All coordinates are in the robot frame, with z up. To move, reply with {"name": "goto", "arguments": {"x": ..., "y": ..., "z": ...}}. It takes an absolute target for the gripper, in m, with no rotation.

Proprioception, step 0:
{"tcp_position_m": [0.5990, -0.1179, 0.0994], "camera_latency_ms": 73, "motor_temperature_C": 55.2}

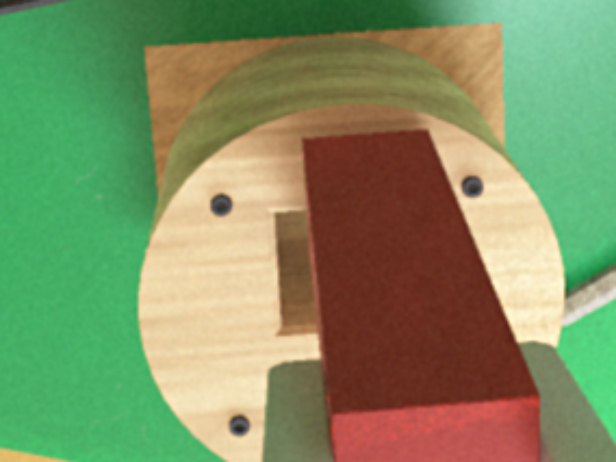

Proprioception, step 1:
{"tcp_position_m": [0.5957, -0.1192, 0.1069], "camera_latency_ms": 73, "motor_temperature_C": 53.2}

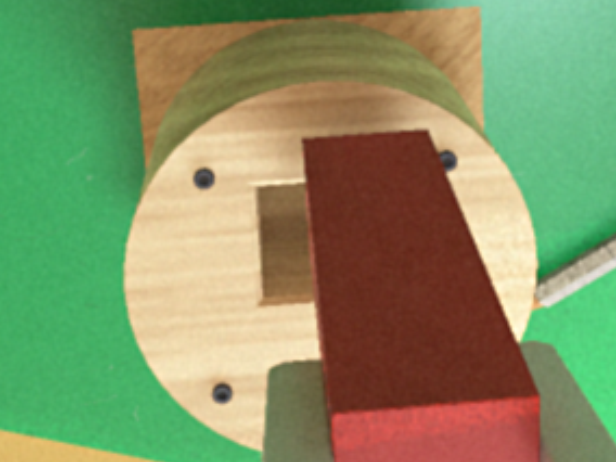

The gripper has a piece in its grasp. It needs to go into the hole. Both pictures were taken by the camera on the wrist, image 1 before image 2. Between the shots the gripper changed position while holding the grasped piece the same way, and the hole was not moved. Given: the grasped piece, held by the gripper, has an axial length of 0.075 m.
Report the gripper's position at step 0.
[0.5990, -0.1179, 0.0994]
